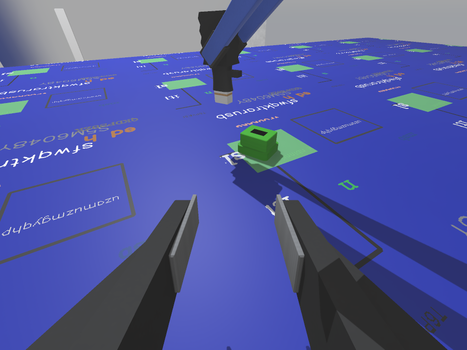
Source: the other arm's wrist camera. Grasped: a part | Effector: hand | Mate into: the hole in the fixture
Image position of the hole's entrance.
(258, 132)
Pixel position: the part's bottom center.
(223, 102)
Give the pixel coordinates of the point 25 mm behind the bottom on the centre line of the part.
(221, 66)
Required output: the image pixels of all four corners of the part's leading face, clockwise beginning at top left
(215, 102), (220, 100), (232, 102), (227, 104)
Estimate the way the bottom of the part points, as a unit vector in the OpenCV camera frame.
[0.03, 0.80, 0.59]
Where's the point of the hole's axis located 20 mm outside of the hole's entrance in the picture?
(260, 107)
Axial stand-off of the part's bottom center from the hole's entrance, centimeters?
2.15 cm
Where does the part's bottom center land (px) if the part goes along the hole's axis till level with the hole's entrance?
(224, 128)
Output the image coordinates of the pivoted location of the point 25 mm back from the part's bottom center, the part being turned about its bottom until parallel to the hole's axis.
(222, 66)
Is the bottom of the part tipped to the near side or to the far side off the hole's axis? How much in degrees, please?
2° to the near side
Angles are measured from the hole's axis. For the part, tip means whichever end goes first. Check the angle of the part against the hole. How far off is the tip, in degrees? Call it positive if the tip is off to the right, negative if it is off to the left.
+2°
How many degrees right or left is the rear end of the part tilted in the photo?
2° left.
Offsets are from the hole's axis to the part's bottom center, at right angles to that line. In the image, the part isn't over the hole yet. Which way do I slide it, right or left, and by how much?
Right, 27.9 mm
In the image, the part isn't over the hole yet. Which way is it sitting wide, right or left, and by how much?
Left, 27.9 mm
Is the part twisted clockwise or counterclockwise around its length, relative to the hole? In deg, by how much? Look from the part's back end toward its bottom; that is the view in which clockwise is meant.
Unclear from this view: somewhere between 8° clockwise and 22° counterclockwise. A closer look or another angle would help.
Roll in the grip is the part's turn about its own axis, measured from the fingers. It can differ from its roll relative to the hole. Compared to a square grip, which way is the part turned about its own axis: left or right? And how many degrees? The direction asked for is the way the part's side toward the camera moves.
Unclear from this view: somewhere between 15° left and 16° right. I'd look again from closer, or from another side.
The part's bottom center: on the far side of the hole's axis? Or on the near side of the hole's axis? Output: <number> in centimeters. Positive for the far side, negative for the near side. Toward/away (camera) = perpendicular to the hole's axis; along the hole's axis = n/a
0.75
